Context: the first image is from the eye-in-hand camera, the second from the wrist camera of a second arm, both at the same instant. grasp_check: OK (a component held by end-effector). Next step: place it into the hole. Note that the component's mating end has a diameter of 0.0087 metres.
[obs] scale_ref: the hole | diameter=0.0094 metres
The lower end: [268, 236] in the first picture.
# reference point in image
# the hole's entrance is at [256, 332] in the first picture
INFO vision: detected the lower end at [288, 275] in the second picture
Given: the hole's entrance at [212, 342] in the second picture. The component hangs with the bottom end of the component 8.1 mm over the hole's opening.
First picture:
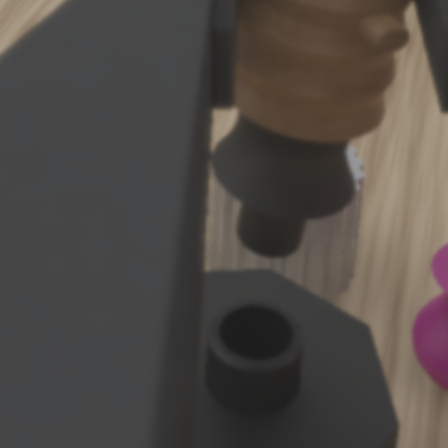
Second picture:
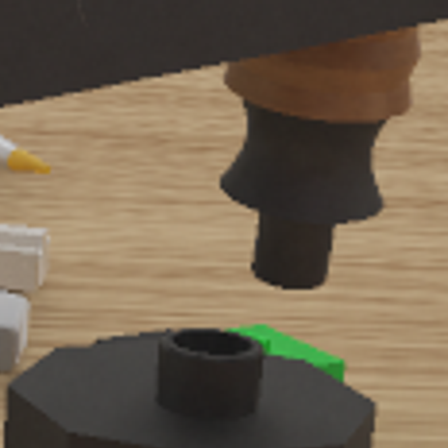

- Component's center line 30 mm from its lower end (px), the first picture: [315, 35]
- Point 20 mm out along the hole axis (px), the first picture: [266, 198]
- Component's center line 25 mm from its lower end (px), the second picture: [321, 64]
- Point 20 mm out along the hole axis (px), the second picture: [228, 171]
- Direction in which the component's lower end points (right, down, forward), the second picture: [-0.11, 0.86, 0.49]
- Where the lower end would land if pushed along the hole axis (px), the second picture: [281, 343]
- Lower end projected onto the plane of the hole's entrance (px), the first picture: [264, 287]
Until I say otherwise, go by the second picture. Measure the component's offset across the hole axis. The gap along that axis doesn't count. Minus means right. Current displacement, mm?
-7.9 mm
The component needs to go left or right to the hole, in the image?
Left
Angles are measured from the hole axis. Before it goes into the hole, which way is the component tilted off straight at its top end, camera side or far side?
Camera side
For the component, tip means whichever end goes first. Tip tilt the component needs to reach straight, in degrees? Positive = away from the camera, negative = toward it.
-7°
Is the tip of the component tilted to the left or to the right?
The tip is tilted to the left.
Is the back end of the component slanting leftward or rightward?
It slants rightward.
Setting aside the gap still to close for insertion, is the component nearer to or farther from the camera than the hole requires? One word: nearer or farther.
farther
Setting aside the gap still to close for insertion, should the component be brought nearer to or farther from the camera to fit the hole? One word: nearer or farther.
nearer
